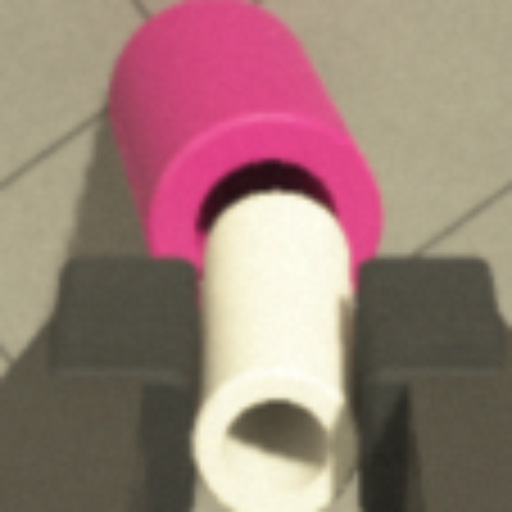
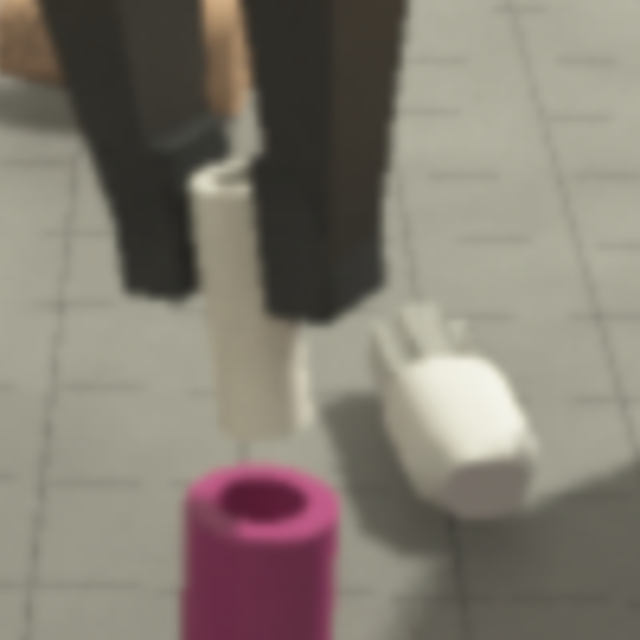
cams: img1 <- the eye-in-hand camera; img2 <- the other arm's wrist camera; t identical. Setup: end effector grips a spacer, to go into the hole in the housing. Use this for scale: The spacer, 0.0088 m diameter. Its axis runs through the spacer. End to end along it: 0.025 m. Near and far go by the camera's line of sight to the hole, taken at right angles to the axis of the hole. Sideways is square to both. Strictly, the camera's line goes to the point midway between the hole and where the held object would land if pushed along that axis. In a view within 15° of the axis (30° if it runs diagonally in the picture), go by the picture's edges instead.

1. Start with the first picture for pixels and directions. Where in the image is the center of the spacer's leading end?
(276, 261)
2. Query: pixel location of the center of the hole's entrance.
(266, 227)
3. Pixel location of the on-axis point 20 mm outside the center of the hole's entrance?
(319, 352)
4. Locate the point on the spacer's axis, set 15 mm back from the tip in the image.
(276, 366)
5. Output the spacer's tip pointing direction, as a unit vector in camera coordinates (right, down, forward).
[0.00, -0.27, 0.96]
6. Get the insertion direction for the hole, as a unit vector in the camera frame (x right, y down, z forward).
[-0.15, -0.24, 0.96]
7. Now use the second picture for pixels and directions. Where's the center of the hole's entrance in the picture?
(261, 500)
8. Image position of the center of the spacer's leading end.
(264, 422)
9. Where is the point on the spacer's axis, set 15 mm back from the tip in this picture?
(248, 276)
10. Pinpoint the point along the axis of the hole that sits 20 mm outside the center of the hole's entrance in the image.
(269, 314)
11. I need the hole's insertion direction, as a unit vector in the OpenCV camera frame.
[-0.01, 0.89, 0.46]
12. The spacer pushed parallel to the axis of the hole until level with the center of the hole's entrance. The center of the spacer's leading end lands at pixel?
(261, 494)
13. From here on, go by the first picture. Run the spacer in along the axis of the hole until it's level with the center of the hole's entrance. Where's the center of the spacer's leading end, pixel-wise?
(257, 215)
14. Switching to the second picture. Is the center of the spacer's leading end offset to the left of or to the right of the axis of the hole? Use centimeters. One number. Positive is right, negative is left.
-0.01
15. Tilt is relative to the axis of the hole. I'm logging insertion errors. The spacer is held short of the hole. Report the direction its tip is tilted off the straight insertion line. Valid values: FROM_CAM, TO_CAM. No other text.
TO_CAM
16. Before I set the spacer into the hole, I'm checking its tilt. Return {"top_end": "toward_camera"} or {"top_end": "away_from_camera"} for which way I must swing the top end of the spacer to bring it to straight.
{"top_end": "toward_camera"}
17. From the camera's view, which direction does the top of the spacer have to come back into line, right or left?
Right
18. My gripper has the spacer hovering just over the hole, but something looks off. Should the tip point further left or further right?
Further left.
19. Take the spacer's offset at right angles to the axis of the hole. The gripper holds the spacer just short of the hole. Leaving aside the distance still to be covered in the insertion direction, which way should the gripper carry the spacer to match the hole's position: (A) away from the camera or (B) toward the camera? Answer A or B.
B
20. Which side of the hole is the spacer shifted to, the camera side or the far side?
The far side, 1.1 mm.
